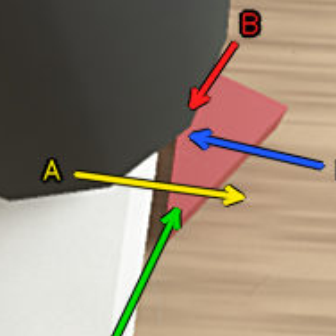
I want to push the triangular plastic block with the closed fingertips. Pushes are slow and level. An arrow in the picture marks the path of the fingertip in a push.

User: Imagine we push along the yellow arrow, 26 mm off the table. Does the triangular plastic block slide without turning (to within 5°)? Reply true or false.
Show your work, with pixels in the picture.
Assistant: The push goes from [77, 174] to [240, 197].
In the picture, it goes mostly right.
The center of mass is at [210, 143]. Projected to the push's height, it's at [211, 139].
The push's line passes below the center of mass.
Pushing right, below the center of mass, turns it counterclockwise.
Answer: false
